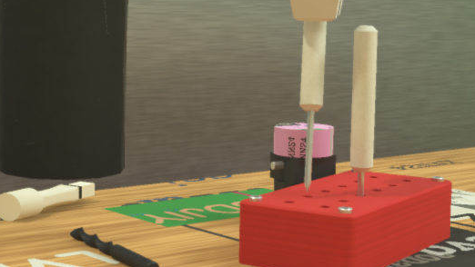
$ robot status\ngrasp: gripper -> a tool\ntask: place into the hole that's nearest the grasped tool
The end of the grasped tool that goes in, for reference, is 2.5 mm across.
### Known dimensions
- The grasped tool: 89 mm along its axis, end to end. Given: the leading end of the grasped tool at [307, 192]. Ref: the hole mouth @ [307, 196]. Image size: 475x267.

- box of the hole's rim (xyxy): [302, 195, 312, 197]
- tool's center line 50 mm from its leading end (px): [313, 66]
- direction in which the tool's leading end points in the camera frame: [-0.07, 0.99, -0.12]
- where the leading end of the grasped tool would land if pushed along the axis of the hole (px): [307, 198]

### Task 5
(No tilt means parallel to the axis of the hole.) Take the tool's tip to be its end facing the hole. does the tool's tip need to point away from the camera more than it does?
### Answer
yes

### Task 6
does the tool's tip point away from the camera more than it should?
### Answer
no

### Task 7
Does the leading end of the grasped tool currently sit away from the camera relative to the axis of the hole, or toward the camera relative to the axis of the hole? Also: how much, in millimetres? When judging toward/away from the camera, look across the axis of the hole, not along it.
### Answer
Unclear from this view: somewhere between 8.0 mm toward and 2.0 mm away. A closer look or another angle would help.
